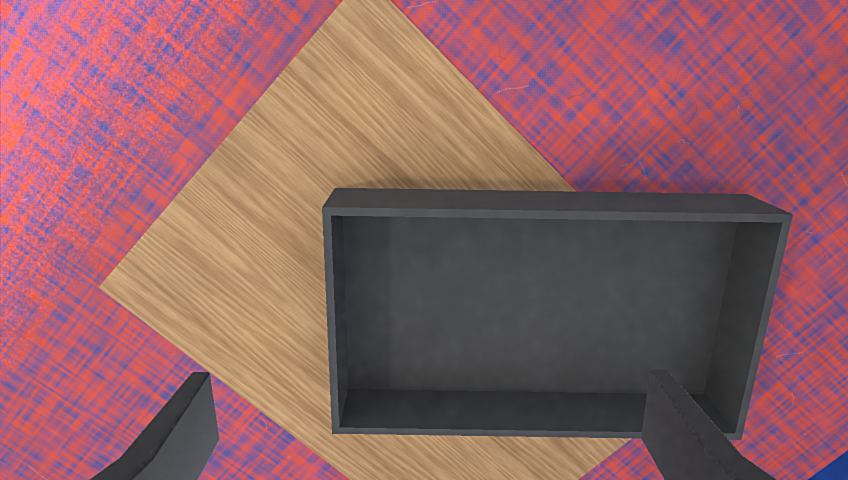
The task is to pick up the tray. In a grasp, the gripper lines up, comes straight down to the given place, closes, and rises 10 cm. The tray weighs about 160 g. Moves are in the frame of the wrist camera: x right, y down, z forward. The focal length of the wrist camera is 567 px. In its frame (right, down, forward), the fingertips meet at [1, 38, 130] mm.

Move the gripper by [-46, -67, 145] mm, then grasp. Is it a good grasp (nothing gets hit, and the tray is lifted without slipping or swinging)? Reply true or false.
false

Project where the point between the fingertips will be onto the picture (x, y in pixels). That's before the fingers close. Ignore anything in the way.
[331, 180]
